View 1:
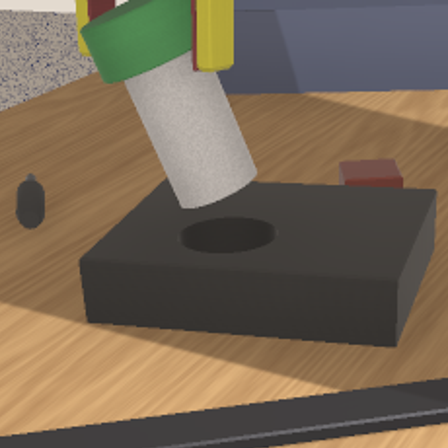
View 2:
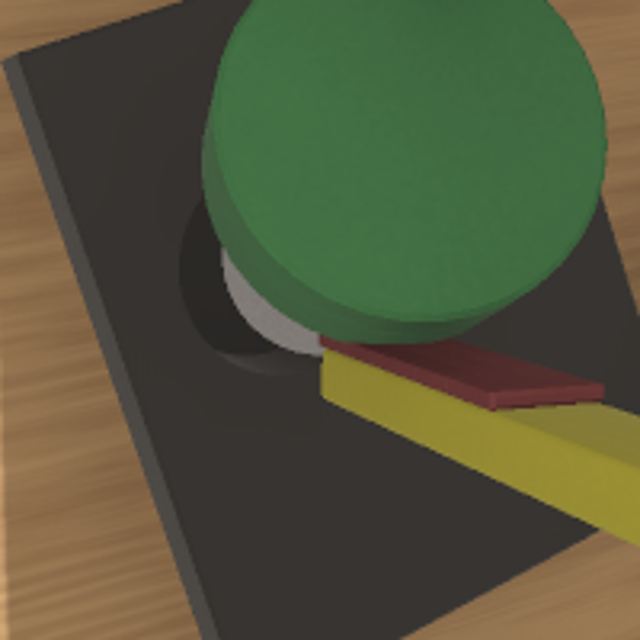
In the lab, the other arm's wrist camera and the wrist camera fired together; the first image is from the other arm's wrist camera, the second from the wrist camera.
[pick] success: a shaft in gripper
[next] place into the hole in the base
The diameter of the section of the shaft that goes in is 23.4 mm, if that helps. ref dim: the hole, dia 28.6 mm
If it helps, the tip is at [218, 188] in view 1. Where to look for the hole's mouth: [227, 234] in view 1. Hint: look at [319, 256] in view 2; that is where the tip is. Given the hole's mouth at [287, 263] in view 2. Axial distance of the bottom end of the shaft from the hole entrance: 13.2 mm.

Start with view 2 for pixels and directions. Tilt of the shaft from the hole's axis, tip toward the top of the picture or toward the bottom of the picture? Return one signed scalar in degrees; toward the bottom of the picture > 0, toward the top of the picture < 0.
14
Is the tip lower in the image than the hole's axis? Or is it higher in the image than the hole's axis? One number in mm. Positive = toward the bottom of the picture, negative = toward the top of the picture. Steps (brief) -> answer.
Tip at [319, 256], hole at [287, 263]
Gap along the axis ≈ 13.2 mm
Pushed straight in, it lands at [286, 247]
Its miss has a component of 15.3 px toward the top of the picture
Scale that way ≈ 7.82 px/mm
Offset = 15.3 / 7.82 = 2.0 mm
Answer: -2.0
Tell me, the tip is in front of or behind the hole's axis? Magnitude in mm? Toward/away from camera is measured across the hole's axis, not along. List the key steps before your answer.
View 2: tip at [319, 256], hole at [287, 263]
View 1: tip at [218, 188], hole at [227, 234]
Let g be the gap along the axis, d the offset away from view 2's camera, and s the offset downward in view 2
s ≈ -2.0 mm
In view 2 it looks 3.5 mm out along the axis: 0.32 g + 0.95 d + 0.02 s = 3.5
In view 1 it looks 12.8 mm out along the axis: 0.94 g + 0.2 d - 0.28 s = 12.8
Solving: g = 13.2 mm, d = -0.7 mm
Answer: in front, 0.7 mm
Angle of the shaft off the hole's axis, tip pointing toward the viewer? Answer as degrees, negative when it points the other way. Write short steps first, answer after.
Tip at [319, 256]
50 mm back along its center line: [409, 126]
If it were straight, that would be at [516, 308]
The difference has a component of 134.1 px toward the viewer
At about 10.8 px/mm, that's 134.1 / 10.8 = 12.4 mm
Its tail end leans asin(12.4 / 50) = 14° that way, so its tip points away from the viewer
Answer: -14
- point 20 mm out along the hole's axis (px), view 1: [223, 165]
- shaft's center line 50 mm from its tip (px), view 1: [141, 12]
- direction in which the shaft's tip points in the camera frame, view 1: [0.39, 0.80, 0.46]
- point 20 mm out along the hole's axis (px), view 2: [340, 279]
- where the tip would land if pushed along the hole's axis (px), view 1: [221, 233]
